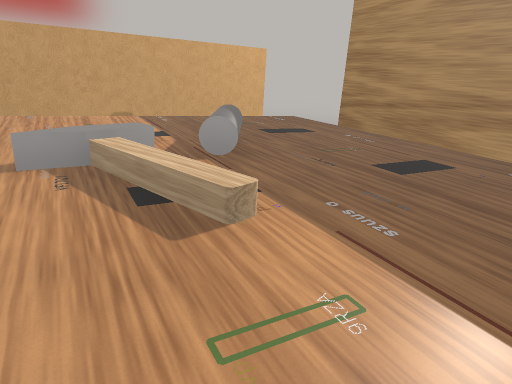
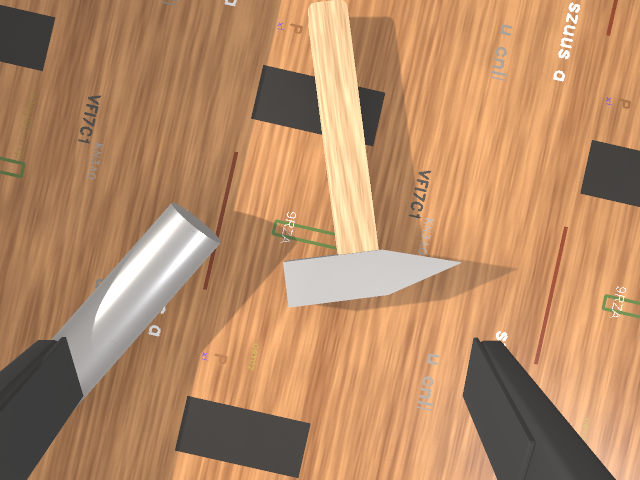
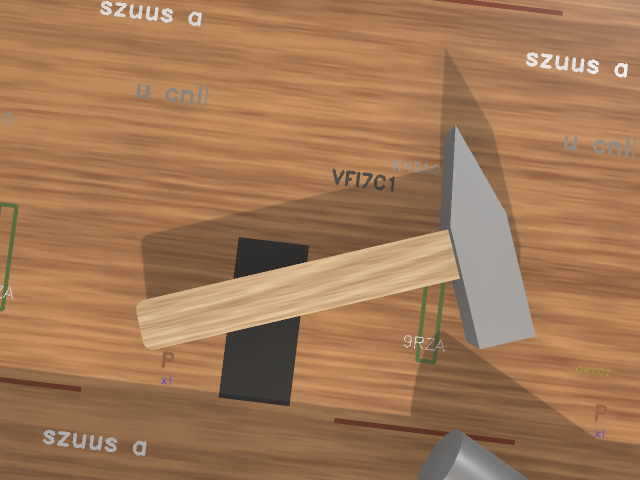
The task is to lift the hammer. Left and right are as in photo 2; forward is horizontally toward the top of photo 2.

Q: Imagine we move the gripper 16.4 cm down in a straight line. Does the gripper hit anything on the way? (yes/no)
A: yes
